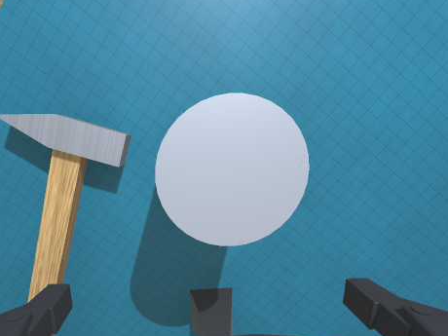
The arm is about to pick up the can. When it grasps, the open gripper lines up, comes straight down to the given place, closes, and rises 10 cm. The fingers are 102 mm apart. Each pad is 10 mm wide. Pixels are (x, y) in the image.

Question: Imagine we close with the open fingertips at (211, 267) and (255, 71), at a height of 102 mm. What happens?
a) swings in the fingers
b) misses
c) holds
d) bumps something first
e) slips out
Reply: c
